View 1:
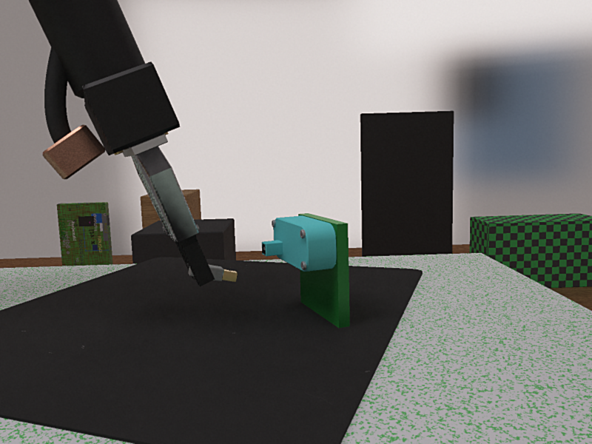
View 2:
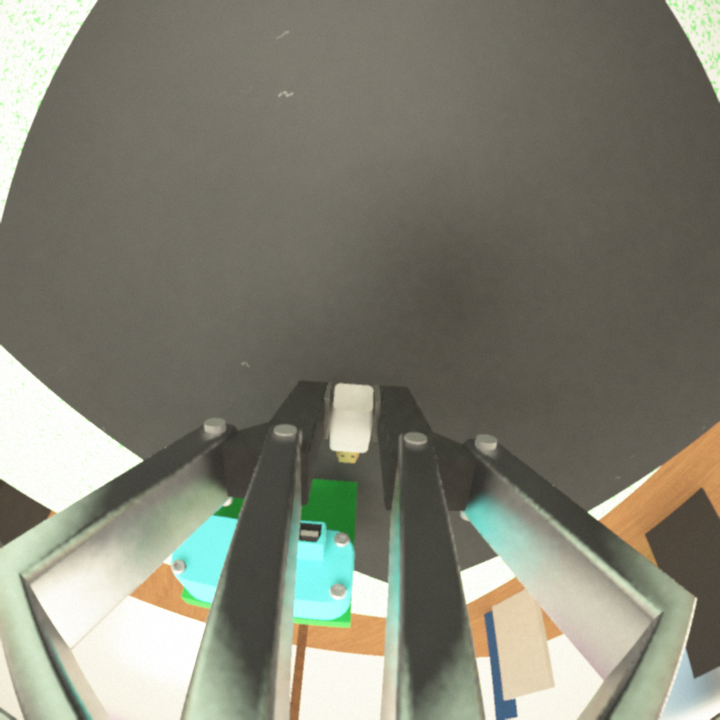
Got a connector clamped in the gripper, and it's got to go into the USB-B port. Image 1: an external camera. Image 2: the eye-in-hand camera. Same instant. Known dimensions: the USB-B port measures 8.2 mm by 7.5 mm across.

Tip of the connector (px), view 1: (235, 276)
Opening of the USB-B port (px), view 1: (263, 248)
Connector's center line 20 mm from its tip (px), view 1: (211, 272)
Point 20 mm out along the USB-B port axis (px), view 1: (239, 251)
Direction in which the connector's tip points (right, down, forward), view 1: [0.91, 0.20, 0.36]
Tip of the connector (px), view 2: (347, 453)
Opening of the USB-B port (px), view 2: (309, 532)
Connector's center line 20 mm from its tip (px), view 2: (350, 427)
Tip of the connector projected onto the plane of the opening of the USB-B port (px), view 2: (345, 486)
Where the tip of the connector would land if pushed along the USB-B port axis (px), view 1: (260, 273)

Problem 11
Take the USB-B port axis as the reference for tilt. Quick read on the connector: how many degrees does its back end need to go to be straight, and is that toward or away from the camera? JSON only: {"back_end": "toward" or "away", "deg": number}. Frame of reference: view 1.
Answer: {"back_end": "away", "deg": 2}

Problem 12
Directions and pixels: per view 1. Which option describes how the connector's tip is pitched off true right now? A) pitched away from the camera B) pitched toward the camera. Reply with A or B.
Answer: A

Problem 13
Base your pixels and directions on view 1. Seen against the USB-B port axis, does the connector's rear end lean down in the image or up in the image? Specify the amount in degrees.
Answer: 16° up

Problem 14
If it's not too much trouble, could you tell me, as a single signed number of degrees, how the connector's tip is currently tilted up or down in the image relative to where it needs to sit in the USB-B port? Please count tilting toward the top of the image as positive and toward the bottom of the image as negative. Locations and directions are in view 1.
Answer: -16°

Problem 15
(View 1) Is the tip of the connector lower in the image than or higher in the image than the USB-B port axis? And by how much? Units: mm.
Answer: 19.6 mm lower

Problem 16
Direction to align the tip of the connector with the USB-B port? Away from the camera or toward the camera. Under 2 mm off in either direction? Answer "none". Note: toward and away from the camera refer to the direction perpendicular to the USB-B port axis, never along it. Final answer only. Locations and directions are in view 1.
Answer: Toward

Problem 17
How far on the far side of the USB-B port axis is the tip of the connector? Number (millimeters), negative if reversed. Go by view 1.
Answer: +16.8

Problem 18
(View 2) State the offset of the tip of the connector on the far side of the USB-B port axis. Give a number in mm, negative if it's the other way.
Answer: +21.5

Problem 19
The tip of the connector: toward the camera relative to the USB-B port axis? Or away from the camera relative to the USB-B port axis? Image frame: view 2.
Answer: Away
